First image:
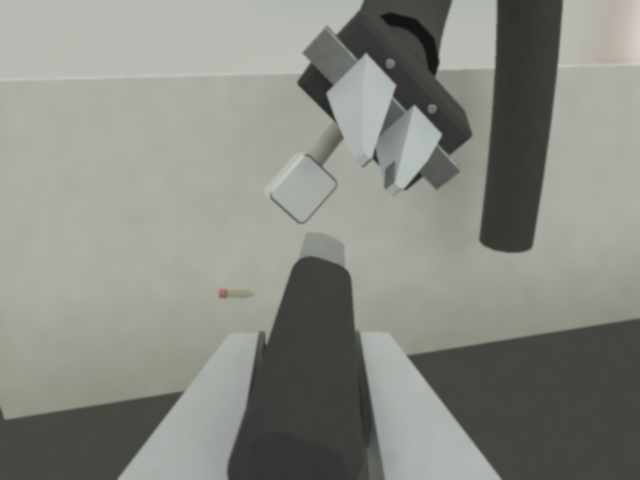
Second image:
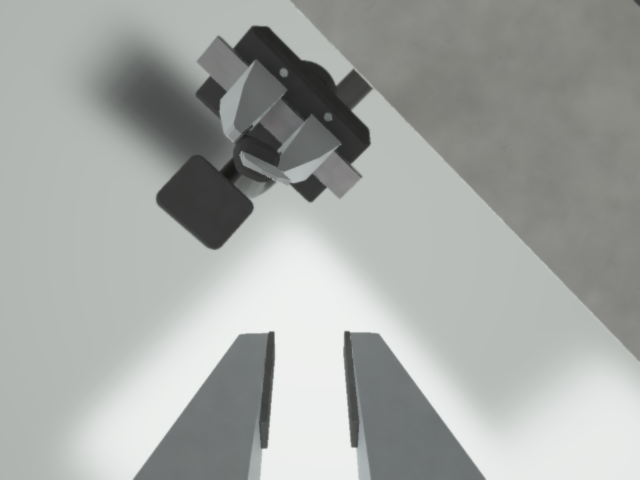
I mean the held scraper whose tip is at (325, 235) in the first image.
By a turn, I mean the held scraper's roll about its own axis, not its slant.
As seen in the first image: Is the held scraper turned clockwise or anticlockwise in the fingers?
Clockwise
